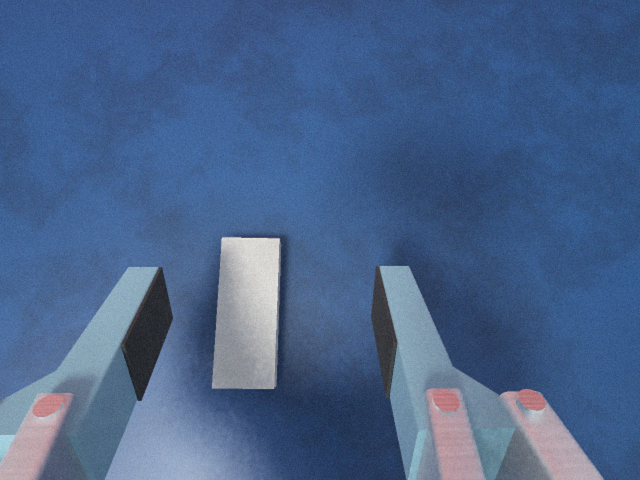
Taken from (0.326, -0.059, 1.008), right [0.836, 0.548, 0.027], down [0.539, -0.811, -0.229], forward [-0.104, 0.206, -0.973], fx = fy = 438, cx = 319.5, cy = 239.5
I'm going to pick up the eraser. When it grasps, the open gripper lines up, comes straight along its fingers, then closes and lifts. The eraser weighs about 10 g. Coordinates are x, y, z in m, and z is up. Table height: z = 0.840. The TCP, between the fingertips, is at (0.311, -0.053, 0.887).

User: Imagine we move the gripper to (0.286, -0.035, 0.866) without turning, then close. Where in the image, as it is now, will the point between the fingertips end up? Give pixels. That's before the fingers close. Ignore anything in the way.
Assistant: (247, 212)

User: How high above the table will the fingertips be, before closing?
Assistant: 0.026 m

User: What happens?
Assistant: The fingers miss it, and close on air.

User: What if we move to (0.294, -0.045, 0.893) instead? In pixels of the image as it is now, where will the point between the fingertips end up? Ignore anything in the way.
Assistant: (235, 230)

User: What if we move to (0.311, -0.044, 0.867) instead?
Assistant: (293, 274)
